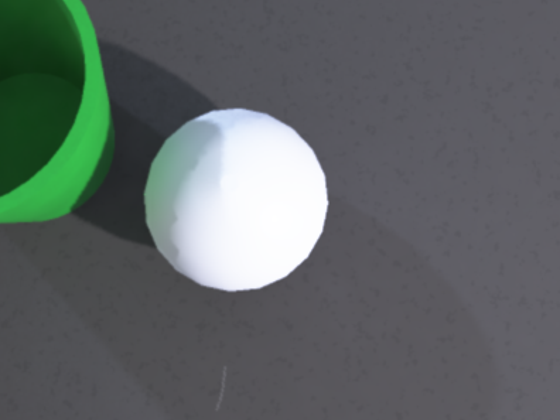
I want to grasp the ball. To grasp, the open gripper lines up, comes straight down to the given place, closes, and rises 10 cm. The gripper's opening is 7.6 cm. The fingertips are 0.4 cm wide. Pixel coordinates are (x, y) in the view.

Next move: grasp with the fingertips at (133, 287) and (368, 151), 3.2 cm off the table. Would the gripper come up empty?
No
